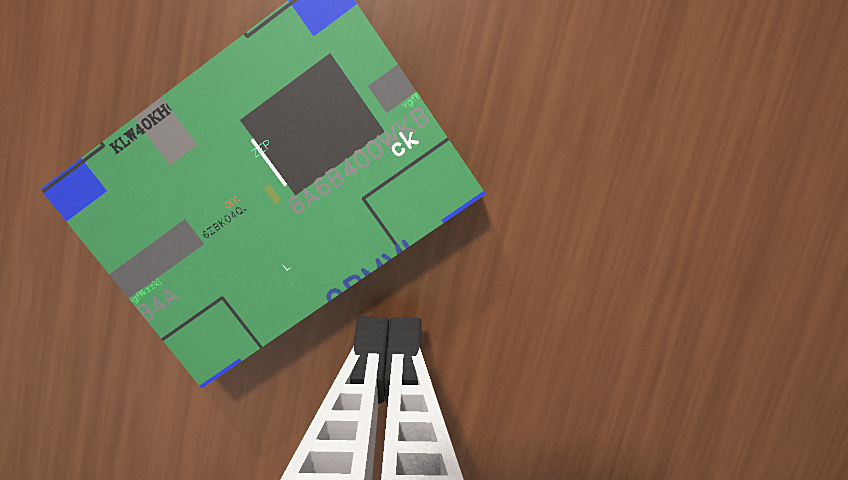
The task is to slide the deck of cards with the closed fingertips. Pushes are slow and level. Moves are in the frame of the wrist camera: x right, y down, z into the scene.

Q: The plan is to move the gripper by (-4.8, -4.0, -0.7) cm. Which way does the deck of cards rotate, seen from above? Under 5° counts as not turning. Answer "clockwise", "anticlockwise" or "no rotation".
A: clockwise

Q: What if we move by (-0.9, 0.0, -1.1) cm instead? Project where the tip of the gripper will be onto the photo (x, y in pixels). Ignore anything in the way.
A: (352, 336)
